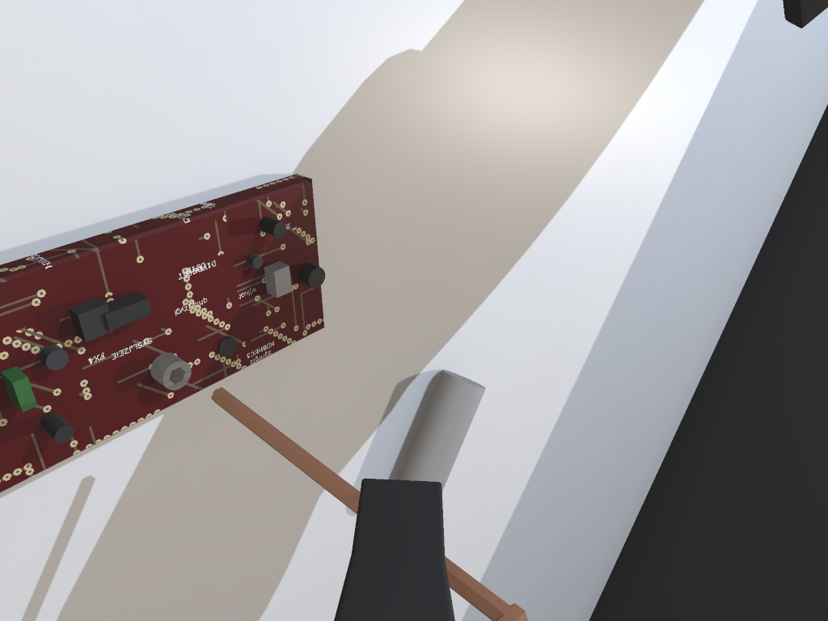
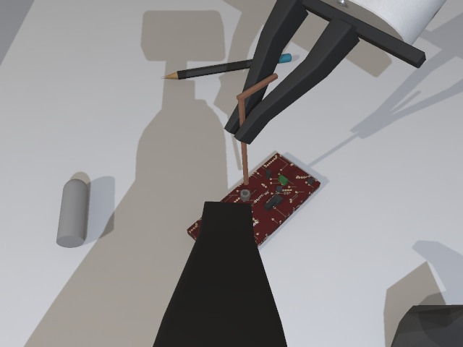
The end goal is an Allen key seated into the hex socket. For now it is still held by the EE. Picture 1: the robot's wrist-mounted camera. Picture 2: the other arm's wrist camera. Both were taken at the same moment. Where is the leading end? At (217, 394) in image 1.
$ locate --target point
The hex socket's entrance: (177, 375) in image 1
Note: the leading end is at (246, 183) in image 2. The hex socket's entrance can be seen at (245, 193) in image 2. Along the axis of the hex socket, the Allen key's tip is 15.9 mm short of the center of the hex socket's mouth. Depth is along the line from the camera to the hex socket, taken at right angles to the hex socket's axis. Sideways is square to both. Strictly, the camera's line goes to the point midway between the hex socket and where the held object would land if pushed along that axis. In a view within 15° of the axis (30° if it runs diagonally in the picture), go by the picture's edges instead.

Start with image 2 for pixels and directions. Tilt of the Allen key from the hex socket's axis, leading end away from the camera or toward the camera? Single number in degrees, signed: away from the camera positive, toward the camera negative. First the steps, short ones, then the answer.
Leading end at (246, 183)
50 mm back along its center line: (243, 134)
If it were straight, that would be at (247, 137)
The difference has a component of 2.8 px away from the camera
At about 1.18 px/mm, that's 2.8 / 1.18 = 2.4 mm
Its rear end leans asin(2.4 / 50) = 3° that way, so its leading end points toward the camera
So: -3
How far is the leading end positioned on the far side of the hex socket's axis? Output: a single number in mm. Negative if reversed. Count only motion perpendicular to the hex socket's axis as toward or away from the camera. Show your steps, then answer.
Image 2: leading end at (246, 183), hex socket at (245, 193)
Image 1: leading end at (217, 394), hex socket at (177, 375)
Let g be the gap along the axis, d the offset away from image 2's camera, and s the offset to the right in image 2
s ≈ 0.7 mm
In image 2 it looks 7.3 mm out along the axis: 0.56 g + 0.83 d = 7.3
In image 1 it looks -1.7 mm across the axis (down is positive): 0.99 d + 0.16 s = -1.7
Solving: g = 15.7 mm, d = -1.8 mm
So: -1.8
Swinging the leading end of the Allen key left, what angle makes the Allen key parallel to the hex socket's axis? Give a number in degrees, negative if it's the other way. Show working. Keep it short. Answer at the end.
Leading end at (246, 183)
50 mm back along its center line: (243, 134)
If it were straight, that would be at (247, 137)
The difference has a component of 3.8 px left
At about 1.6 px/mm, that's 3.8 / 1.6 = 2.4 mm
Its rear end leans asin(2.4 / 50) = 3° that way, so its leading end points right
So: 3
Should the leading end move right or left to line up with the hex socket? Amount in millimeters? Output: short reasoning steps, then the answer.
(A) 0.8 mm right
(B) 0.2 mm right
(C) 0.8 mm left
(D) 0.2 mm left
Leading end at (246, 183), hex socket at (245, 193)
Gap along the axis ≈ 15.9 mm
Pushed straight in, it lands at (246, 195)
Its miss has a component of 1.0 px right
Scale that way ≈ 1.3 px/mm
Offset = 1.0 / 1.3 = 0.8 mm
So: C
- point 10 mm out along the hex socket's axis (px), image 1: (201, 392)
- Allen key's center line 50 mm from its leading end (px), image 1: (377, 517)
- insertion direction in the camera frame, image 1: [-0.74, -0.32, 0.59]
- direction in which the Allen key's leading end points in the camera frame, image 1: [-0.74, -0.38, 0.56]
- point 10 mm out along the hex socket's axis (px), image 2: (245, 185)
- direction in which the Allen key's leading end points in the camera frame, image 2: [0.07, 0.64, 0.77]
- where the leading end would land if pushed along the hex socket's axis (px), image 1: (179, 367)
